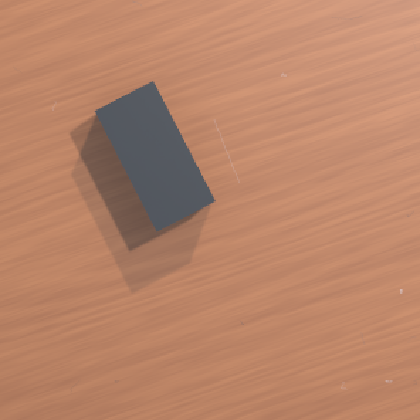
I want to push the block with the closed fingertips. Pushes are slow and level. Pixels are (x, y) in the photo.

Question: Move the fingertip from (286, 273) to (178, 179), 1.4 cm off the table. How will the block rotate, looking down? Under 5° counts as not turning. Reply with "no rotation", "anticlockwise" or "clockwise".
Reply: no rotation
